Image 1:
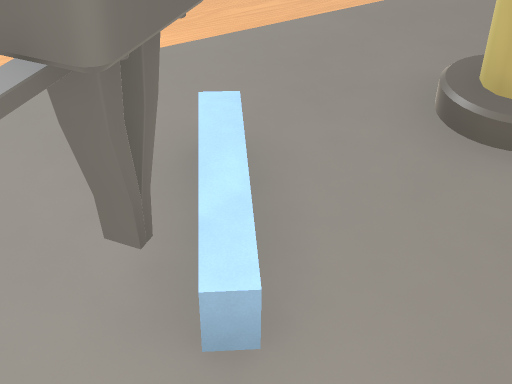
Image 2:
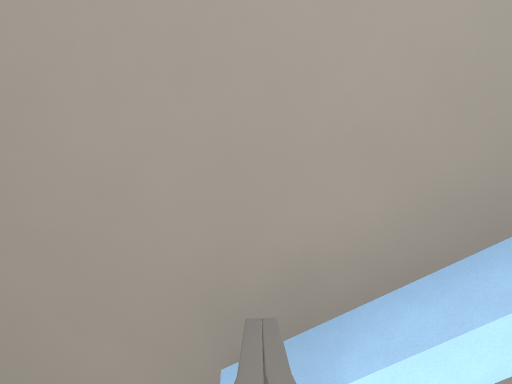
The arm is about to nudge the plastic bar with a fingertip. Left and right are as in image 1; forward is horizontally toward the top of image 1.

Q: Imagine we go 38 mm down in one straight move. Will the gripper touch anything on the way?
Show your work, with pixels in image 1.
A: Path of the gripper's tip: [128, 236] to [138, 306]
Height above the table: 32 mm to -6 mm
After 32 mm, a finger hits the table at [120, 290].
Answer: Yes
